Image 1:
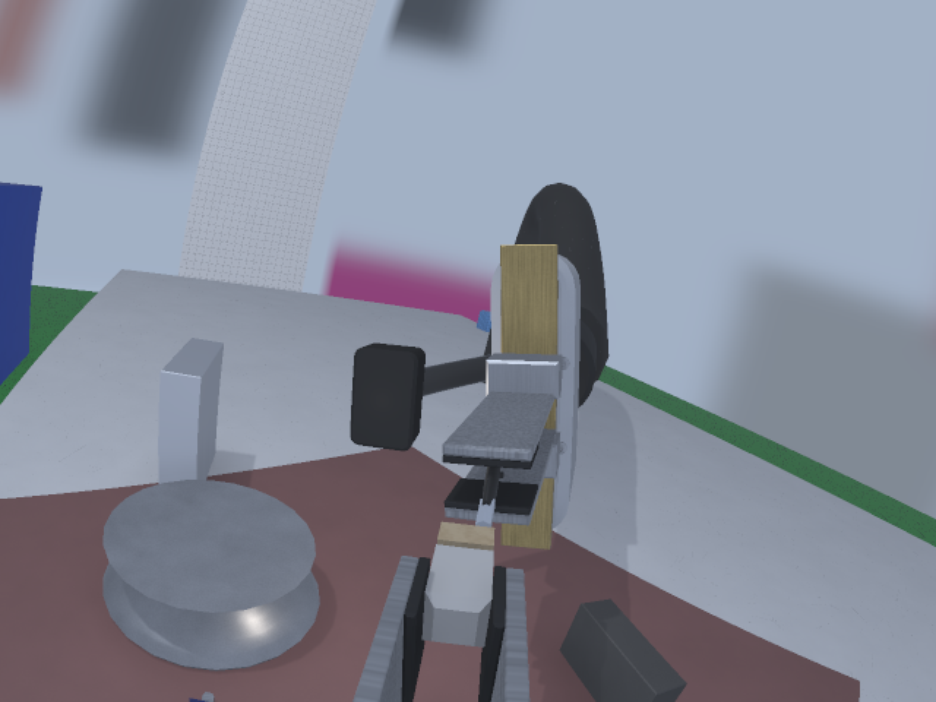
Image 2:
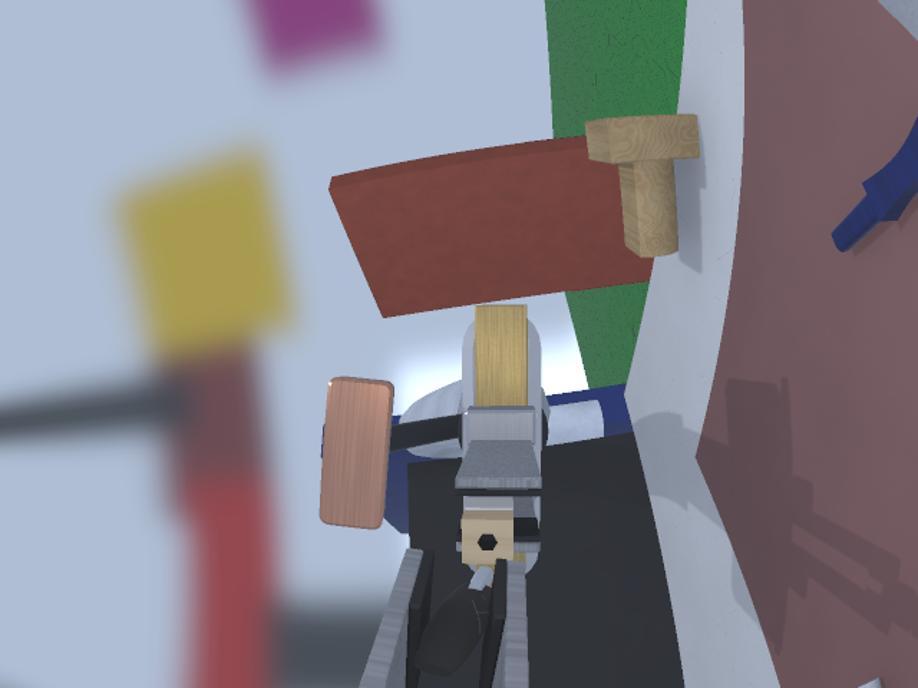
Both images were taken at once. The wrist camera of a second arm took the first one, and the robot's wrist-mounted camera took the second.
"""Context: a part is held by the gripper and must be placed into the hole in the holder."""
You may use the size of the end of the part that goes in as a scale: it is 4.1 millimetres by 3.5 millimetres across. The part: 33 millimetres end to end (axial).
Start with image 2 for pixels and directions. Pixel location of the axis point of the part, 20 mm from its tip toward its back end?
x=457, y=625
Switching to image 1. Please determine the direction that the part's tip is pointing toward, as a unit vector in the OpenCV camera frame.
[-0.13, 0.37, -0.92]
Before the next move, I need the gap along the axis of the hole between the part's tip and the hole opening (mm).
9.4
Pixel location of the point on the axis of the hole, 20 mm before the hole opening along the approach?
x=471, y=503
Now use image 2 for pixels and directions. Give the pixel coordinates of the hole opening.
x=487, y=542
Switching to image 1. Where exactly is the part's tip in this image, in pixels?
x=483, y=527
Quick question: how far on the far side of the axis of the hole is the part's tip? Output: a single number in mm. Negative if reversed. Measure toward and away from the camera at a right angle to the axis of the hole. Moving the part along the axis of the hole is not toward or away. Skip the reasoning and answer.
0.0
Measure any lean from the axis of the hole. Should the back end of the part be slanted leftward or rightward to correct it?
It should be slanted leftward.
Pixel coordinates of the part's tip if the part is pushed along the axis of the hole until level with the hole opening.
x=481, y=549
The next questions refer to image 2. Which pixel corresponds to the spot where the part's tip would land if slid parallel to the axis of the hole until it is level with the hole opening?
x=487, y=555
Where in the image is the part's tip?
x=485, y=573
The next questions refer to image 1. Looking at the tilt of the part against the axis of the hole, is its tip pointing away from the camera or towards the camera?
away
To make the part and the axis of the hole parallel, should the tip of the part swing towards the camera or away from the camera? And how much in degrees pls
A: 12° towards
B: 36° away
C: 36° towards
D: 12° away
A
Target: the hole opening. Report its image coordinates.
x=465, y=547
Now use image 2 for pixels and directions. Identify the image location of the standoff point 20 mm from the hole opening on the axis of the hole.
x=483, y=581
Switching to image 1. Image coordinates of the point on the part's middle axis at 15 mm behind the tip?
x=490, y=487
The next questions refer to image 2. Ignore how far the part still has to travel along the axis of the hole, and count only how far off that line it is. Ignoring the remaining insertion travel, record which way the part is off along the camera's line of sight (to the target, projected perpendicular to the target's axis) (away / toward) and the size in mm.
Away, 3.3 mm
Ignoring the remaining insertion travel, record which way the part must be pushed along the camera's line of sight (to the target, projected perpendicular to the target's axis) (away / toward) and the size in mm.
Toward, 3.3 mm
